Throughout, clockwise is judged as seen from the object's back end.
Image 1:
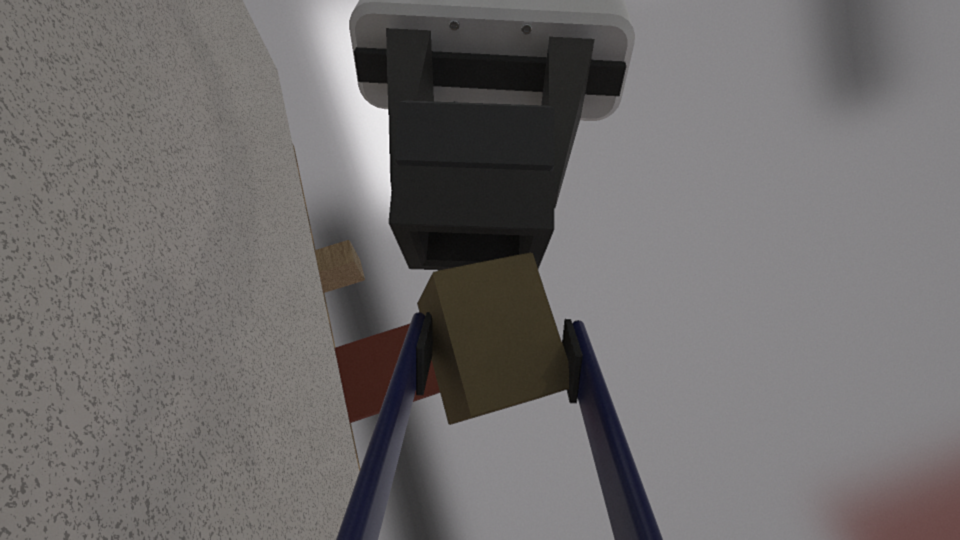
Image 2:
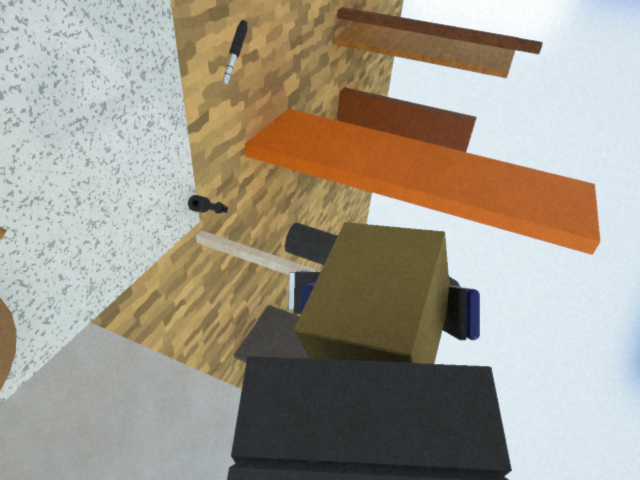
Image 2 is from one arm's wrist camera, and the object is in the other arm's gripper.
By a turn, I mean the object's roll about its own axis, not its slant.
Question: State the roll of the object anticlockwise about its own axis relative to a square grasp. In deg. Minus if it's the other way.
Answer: -15
